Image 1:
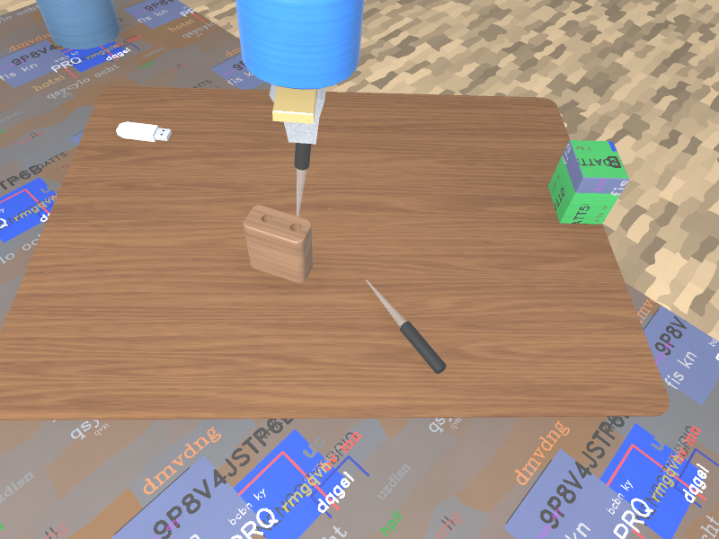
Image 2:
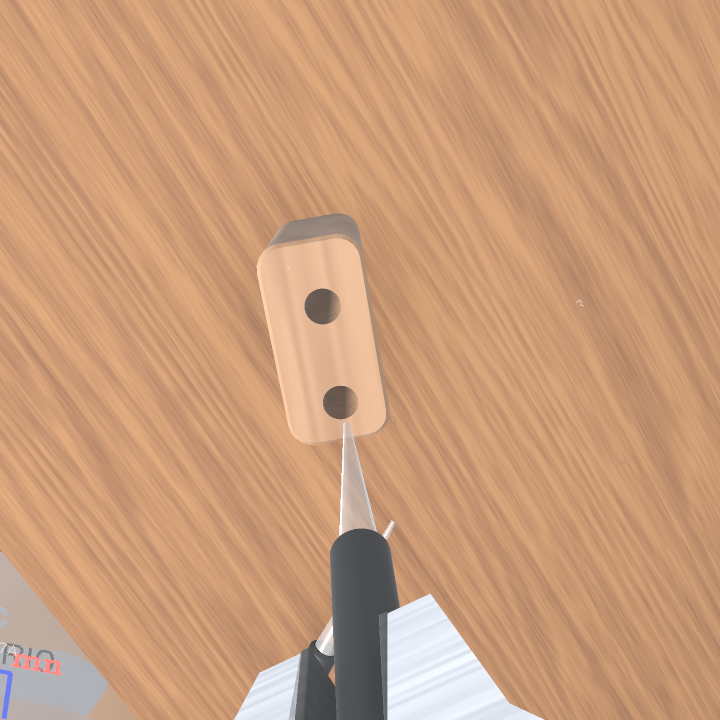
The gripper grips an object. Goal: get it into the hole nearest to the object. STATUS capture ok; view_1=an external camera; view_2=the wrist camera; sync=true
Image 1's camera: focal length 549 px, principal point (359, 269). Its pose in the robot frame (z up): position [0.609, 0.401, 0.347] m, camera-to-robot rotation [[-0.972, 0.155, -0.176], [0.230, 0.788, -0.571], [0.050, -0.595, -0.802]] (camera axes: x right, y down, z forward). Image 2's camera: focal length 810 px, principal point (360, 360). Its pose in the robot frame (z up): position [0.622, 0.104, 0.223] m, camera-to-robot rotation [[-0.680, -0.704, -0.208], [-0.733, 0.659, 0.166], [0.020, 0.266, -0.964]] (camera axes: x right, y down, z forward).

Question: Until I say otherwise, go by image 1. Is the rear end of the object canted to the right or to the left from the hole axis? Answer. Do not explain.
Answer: Right

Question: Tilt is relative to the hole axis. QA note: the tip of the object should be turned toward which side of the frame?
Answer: Right

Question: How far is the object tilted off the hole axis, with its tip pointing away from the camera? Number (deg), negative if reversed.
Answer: 1.0

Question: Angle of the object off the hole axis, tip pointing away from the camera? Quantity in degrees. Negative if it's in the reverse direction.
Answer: 1.0
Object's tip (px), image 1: (297, 216)
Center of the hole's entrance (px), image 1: (295, 227)
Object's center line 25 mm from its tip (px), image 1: (299, 191)
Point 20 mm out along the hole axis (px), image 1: (294, 208)
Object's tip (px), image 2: (346, 424)
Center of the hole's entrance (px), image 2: (340, 402)
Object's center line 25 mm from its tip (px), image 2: (352, 481)
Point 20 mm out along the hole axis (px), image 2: (340, 433)
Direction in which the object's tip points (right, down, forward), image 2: [-0.06, -0.34, 0.94]
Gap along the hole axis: 11.1 mm
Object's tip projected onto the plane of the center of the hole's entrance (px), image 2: (346, 407)
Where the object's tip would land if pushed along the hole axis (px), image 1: (298, 226)

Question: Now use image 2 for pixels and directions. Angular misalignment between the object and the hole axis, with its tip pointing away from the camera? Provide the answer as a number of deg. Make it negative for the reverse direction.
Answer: -4.8

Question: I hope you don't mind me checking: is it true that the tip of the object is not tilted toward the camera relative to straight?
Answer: No
